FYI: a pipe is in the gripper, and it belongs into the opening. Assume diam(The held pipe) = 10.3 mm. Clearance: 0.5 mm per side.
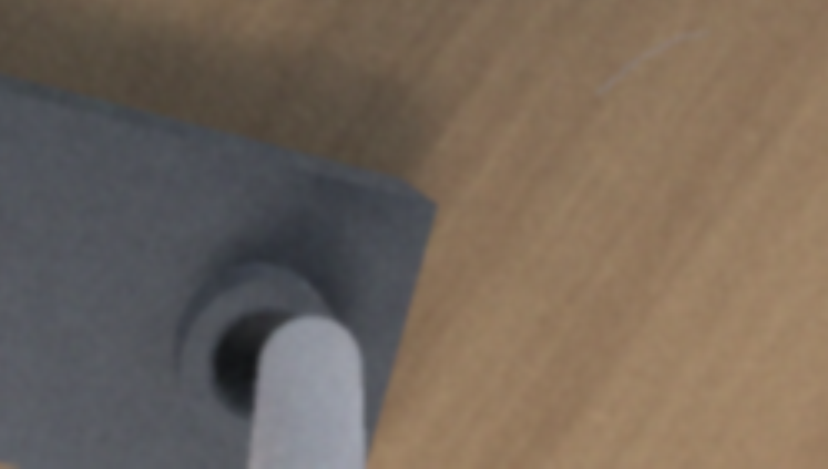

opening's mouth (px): (264, 364)
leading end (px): (310, 367)
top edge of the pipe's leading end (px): (311, 317)
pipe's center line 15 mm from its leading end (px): (309, 414)
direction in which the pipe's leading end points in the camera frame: [-0.11, 0.01, 0.99]
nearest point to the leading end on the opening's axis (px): (286, 405)
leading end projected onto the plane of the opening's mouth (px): (286, 329)
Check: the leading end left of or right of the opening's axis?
right
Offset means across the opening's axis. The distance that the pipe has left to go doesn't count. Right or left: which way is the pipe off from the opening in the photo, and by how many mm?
Right, 2.4 mm
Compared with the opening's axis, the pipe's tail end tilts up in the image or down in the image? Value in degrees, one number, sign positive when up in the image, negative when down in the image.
-6
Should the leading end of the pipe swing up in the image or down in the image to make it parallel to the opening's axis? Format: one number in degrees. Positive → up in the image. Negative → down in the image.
-6
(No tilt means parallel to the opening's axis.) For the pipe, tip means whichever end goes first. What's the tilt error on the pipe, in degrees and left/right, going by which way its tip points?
8° right
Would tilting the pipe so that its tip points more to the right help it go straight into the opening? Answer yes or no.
no
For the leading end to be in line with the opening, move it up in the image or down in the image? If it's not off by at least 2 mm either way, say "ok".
down
